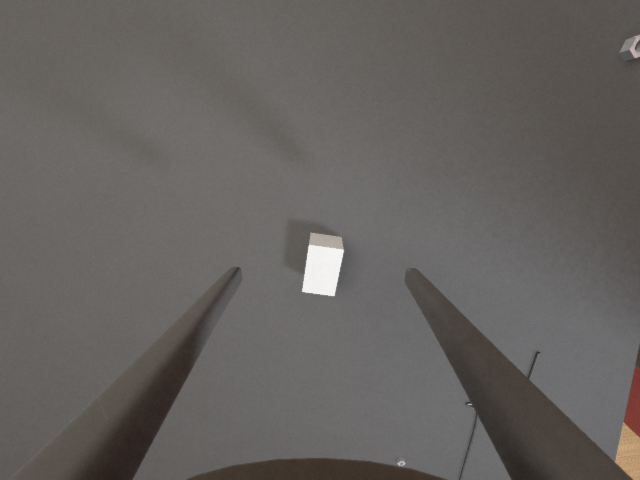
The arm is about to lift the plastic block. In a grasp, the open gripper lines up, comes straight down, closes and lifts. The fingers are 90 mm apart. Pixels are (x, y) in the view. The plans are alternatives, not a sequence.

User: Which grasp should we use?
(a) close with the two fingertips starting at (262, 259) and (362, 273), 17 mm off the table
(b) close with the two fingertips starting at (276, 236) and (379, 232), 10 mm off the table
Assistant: (a)
